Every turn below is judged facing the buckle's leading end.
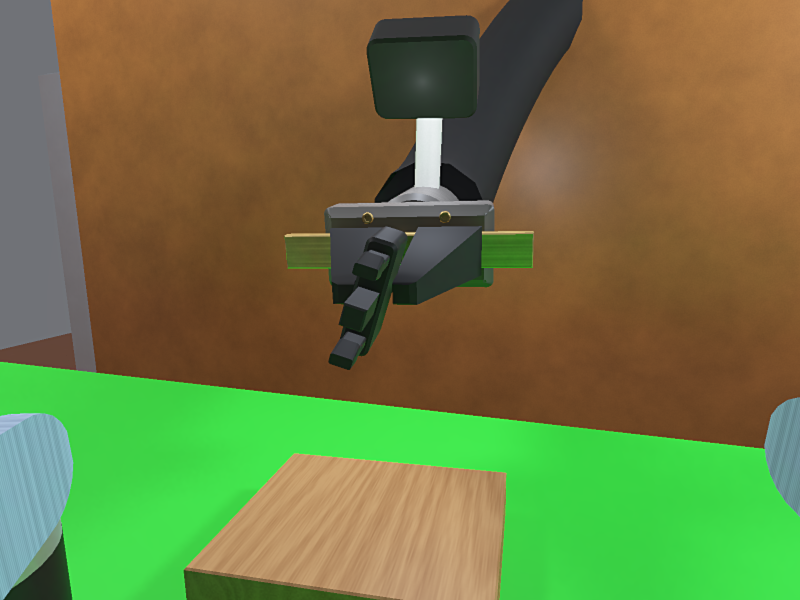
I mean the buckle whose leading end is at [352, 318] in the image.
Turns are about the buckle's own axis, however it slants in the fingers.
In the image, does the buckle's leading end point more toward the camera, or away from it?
toward

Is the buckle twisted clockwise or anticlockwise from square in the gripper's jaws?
clockwise

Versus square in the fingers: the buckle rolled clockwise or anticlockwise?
clockwise
